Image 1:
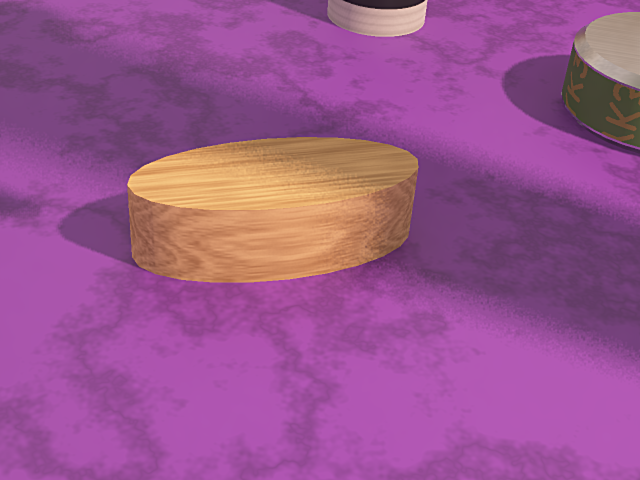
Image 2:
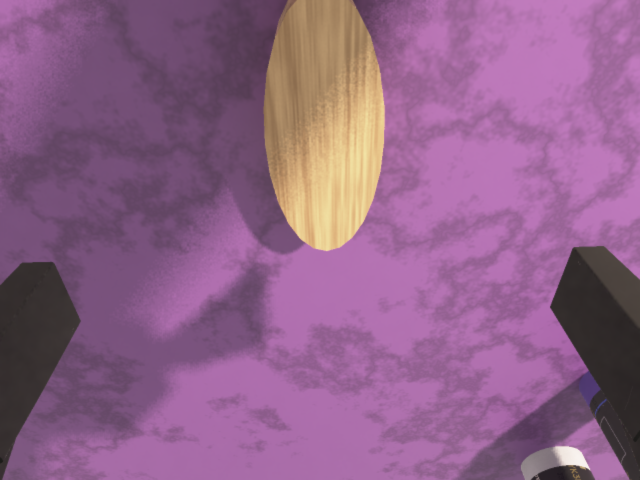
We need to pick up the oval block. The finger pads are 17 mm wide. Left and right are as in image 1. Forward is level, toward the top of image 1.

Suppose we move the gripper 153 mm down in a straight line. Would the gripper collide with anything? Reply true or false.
true
